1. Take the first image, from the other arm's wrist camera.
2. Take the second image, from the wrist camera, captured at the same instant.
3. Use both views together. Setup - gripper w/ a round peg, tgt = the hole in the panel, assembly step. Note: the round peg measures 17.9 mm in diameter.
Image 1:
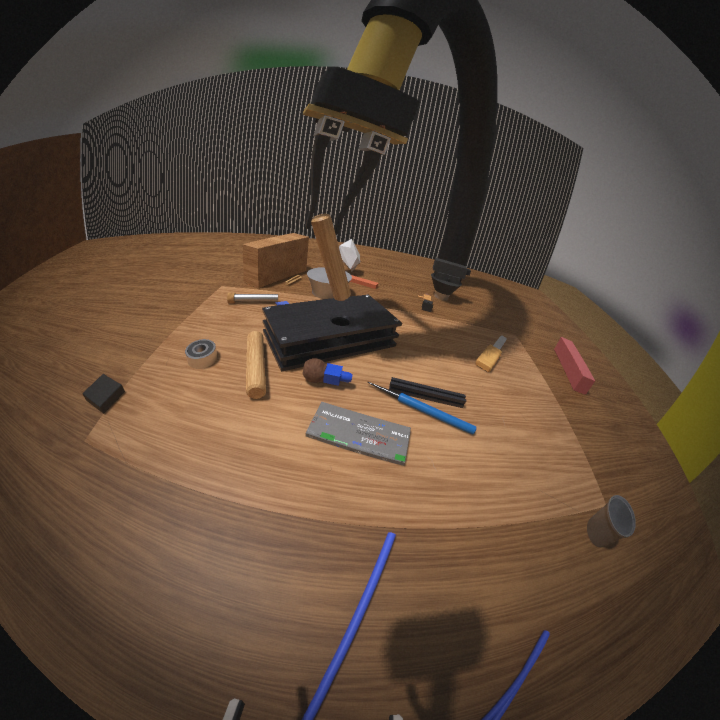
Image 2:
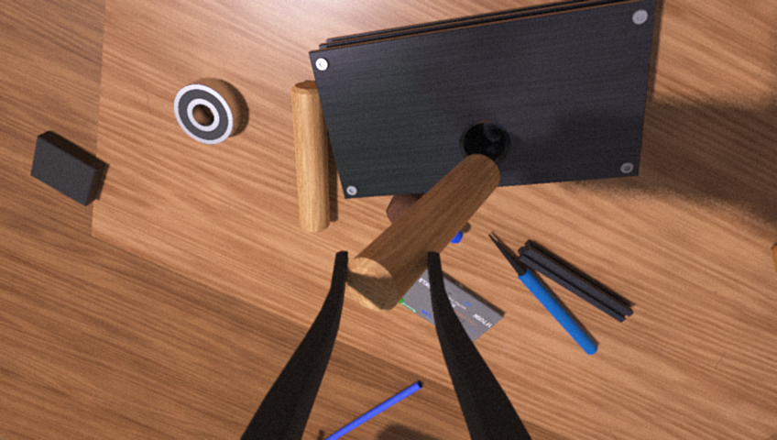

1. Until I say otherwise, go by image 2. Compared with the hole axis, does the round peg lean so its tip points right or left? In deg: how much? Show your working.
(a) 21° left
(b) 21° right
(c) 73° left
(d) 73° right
Tip at (480, 173)
50 mm back along its center line: (426, 228)
If it were straight, that would be at (481, 239)
The difference has a component of 55.1 px left
At about 3.05 px/mm, that's 55.1 / 3.05 = 18.1 mm
Its back end leans asin(18.1 / 50) = 21° that way, so its tip points right
=> b

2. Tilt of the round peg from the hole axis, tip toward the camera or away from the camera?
Away

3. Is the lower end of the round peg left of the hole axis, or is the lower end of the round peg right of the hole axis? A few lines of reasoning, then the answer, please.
Tip at (480, 173), hole at (484, 144)
Gap along the axis ≈ 28.1 mm
Pushed straight in, it lands at (480, 146)
Its miss has a component of 4.0 px left
Scale that way ≈ 2.2 px/mm
Offset = 4.0 / 2.2 = 1.8 mm
=> Left

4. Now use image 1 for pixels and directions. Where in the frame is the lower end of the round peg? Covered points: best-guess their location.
(342, 297)

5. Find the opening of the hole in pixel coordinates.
(340, 320)

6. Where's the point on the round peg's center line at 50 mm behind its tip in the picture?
(330, 252)

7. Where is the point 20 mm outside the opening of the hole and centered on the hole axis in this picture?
(343, 303)

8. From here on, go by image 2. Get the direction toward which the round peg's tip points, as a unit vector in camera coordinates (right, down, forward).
[0.51, -0.45, 0.73]

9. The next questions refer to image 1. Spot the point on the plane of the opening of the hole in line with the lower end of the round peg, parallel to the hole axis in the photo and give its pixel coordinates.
(339, 320)

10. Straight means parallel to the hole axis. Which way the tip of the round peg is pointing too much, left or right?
It points too much to the right.

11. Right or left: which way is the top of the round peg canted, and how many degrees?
Left, 20 degrees
